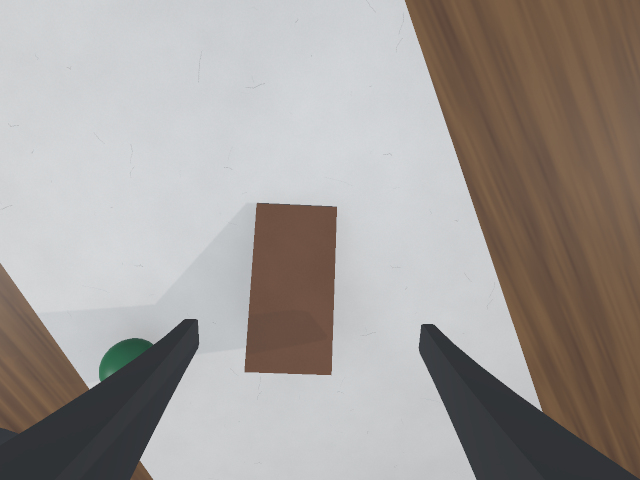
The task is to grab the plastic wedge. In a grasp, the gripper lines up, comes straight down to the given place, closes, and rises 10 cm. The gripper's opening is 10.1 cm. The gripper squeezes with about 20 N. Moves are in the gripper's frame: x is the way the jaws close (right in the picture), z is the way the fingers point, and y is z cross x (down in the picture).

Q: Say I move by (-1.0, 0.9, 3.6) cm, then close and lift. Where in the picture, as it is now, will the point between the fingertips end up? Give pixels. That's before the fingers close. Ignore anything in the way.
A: (292, 316)

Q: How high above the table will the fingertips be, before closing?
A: 1.7 cm

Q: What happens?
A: It's held firmly, and lifts cleanly.
